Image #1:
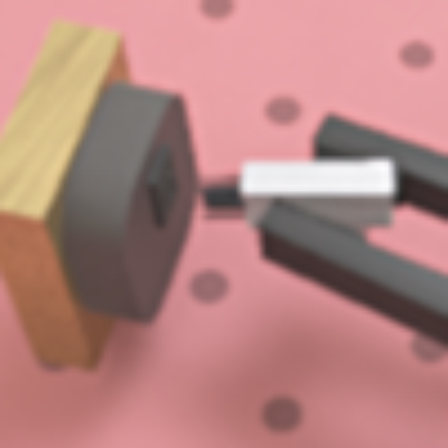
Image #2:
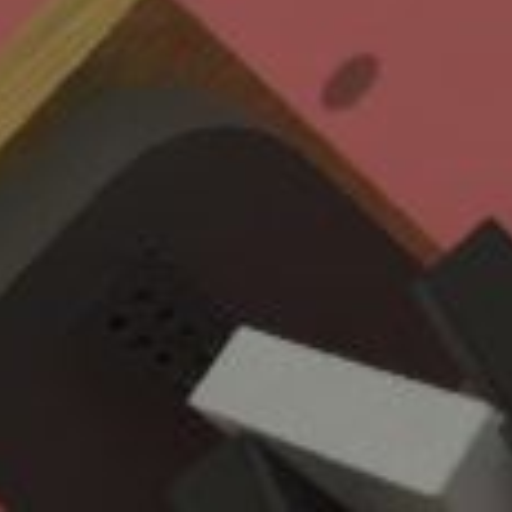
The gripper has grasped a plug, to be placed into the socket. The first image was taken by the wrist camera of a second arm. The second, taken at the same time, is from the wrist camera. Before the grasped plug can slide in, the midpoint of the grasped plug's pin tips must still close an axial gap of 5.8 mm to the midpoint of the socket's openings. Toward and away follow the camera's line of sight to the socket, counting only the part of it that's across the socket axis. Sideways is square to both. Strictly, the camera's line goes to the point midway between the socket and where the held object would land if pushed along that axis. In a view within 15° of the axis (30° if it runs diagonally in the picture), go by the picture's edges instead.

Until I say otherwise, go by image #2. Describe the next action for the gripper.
Swing the plug's rear end 15° left and 2° away from the camera, pivoting on its tip. Shift the plug 1 mm towards the camera. Then push it straight in.
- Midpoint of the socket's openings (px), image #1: x=167, y=187
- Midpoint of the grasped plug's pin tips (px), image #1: x=200, y=198
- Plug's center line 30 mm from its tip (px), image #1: x=376, y=195
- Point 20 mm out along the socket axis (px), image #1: x=281, y=211
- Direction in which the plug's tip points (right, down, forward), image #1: [-1.00, 0.02, -0.06]
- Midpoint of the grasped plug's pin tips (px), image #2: x=201, y=381
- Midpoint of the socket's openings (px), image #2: x=165, y=340
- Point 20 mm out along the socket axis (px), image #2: x=281, y=465
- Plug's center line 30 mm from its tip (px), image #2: x=484, y=485
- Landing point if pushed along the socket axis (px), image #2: x=169, y=348
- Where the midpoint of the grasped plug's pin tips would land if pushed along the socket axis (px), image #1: x=167, y=191
